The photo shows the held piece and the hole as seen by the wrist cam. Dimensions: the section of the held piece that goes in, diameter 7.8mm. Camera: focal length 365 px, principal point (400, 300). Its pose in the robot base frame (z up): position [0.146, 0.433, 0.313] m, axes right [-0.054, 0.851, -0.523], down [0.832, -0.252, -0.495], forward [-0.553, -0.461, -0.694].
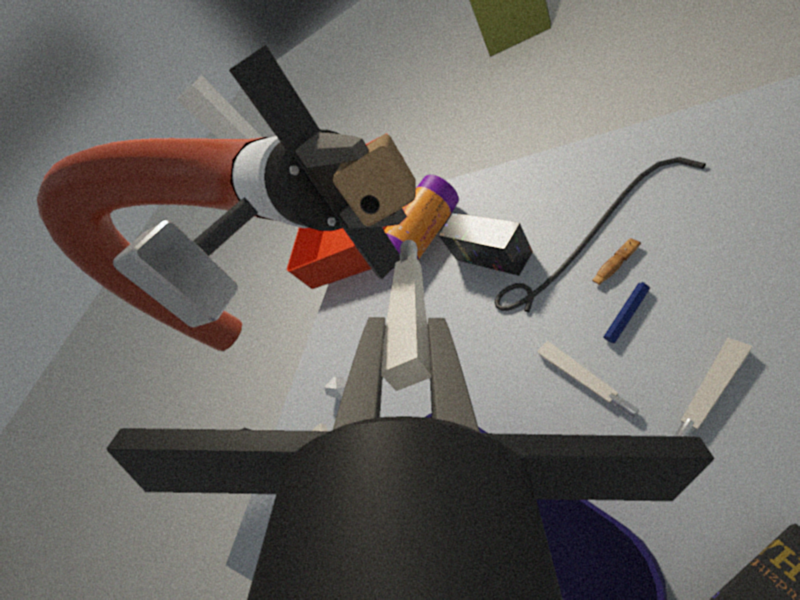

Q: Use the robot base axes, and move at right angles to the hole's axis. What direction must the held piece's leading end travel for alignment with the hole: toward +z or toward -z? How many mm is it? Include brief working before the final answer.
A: Move to the right ≈ -20.7 mm, along [0.04, 0.78, -0.63]
Move away from the viewer ≈ -18.0 mm, along [0.32, -0.61, -0.73]
z: -20.7 × -0.63 + -18.0 × -0.73 = 26.2 mm
Final answer: 26.2 mm +z
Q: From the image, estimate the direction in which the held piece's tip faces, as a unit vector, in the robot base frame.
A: [-0.93, -0.20, -0.29]
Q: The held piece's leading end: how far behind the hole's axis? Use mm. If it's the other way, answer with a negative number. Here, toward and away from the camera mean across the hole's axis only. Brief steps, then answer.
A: Tip at (408, 246), hole at (370, 204)
Gap along the axis ≈ 0.3 mm
Pushed straight in, it lands at (408, 246)
Its miss has a component of 35.1 px away from the viewer
Scale that way ≈ 1.95 px/mm
Offset = 35.1 / 1.95 = 18.0 mm
Final answer: 18.0
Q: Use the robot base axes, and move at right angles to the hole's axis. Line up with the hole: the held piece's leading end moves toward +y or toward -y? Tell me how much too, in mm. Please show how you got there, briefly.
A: Move to the right ≈ -20.7 mm, along [0.04, 0.78, -0.63]
Move away from the viewer ≈ -18.0 mm, along [0.32, -0.61, -0.73]
y: -20.7 × 0.78 + -18.0 × -0.61 = -5.2 mm
Final answer: 5.2 mm -y
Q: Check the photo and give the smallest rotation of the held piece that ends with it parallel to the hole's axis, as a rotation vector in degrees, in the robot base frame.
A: [0, 1, -2]
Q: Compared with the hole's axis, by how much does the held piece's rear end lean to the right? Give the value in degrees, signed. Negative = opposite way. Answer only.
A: 1
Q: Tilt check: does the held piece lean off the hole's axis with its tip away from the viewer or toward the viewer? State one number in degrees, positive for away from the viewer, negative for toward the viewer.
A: 2
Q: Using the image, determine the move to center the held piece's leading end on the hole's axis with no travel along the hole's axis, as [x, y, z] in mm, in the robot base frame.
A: [-6.5, -5.2, 26.1]
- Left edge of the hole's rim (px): (360, 203)
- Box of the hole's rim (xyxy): [360, 195, 379, 213]
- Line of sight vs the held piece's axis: 27°
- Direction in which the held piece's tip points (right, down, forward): [0.03, -0.58, 0.81]
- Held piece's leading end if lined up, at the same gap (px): (369, 205)
